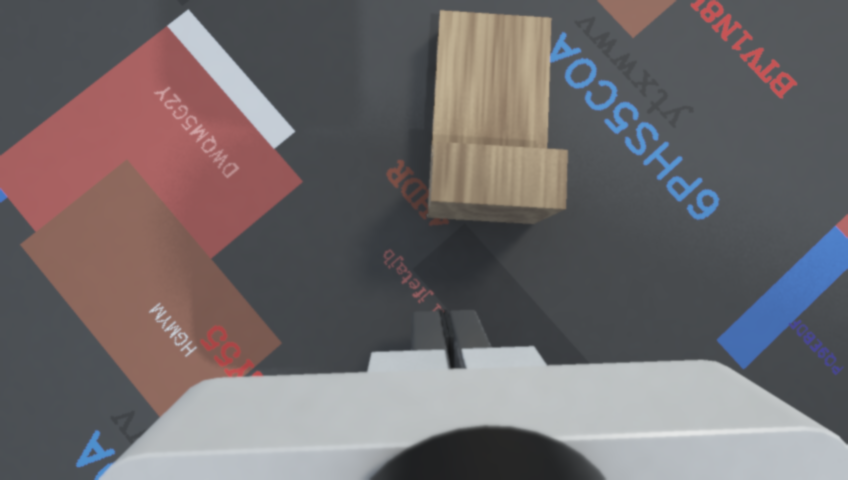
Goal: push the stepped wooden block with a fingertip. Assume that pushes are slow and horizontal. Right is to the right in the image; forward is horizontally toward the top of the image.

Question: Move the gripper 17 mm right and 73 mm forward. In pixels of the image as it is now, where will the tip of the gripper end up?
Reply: (487, 149)

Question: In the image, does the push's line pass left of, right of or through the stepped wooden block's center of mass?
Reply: Through it

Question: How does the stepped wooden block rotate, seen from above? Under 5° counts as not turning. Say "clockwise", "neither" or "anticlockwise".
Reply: neither
